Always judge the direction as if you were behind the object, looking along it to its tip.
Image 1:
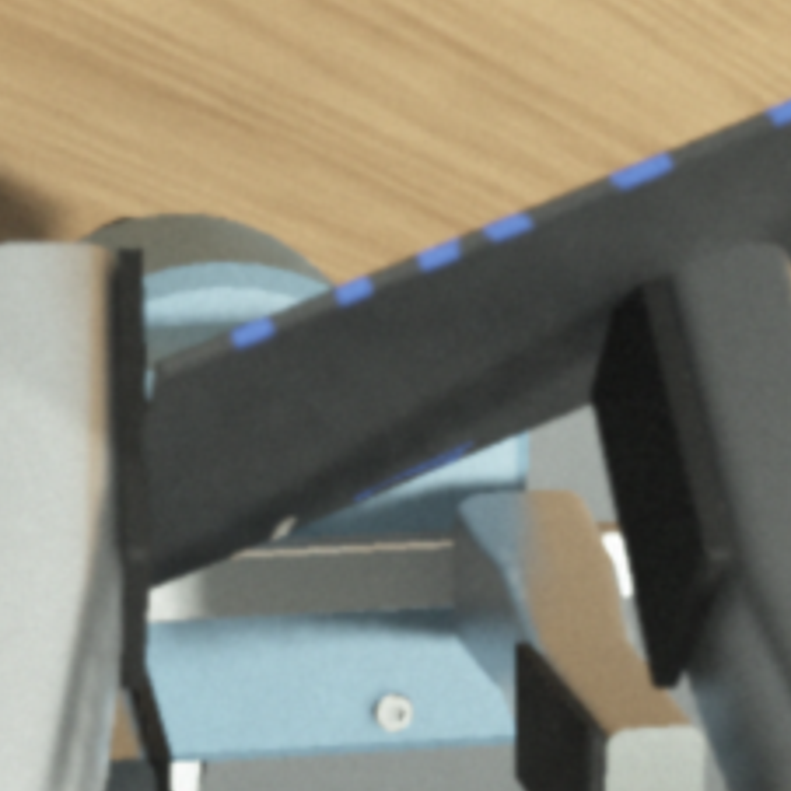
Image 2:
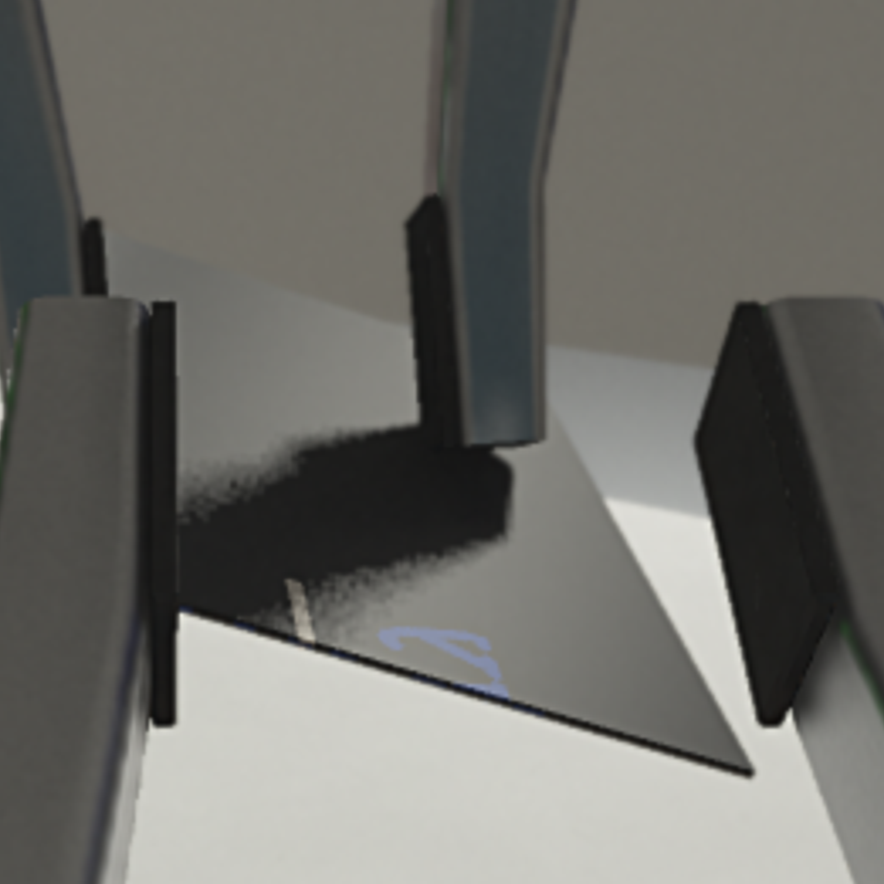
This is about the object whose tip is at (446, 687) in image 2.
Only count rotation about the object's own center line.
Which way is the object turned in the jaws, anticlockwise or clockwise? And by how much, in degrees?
Anticlockwise, 23°
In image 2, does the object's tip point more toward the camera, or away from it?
Toward
